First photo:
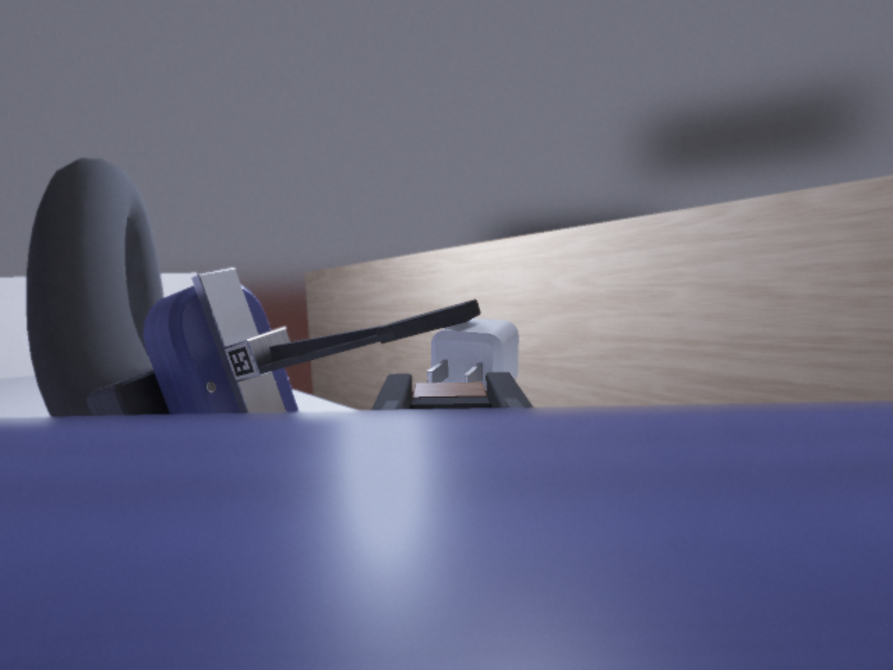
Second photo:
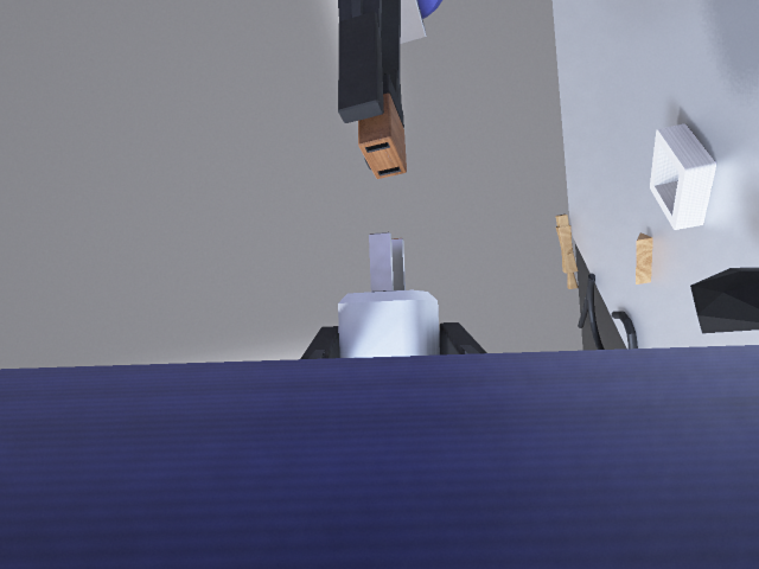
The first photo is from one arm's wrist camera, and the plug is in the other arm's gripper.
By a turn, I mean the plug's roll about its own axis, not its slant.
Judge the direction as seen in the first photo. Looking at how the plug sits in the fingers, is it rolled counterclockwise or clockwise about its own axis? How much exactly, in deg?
Clockwise, 18.3°
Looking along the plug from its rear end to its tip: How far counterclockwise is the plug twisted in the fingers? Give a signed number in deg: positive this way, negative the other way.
18.3
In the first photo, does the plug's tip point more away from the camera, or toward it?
Toward
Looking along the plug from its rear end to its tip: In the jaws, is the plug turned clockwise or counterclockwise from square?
Counterclockwise
